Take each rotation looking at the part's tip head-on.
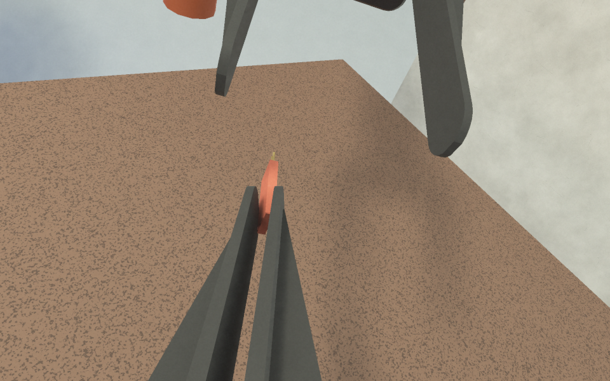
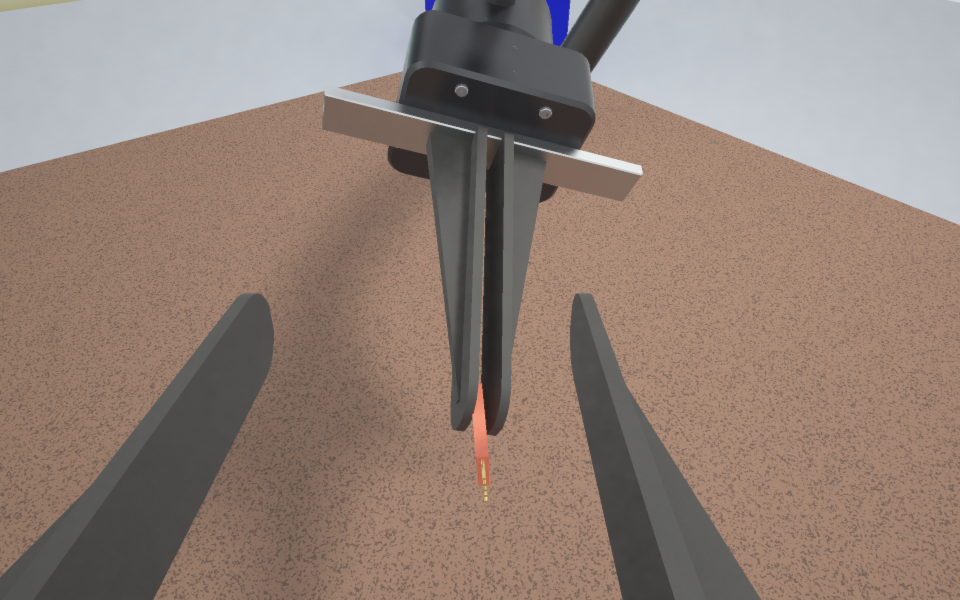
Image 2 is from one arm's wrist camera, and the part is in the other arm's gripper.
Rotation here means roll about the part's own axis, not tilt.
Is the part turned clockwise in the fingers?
no
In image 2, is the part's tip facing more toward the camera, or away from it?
toward
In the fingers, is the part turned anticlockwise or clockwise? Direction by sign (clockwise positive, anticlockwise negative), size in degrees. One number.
-19
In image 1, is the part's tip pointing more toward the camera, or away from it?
away
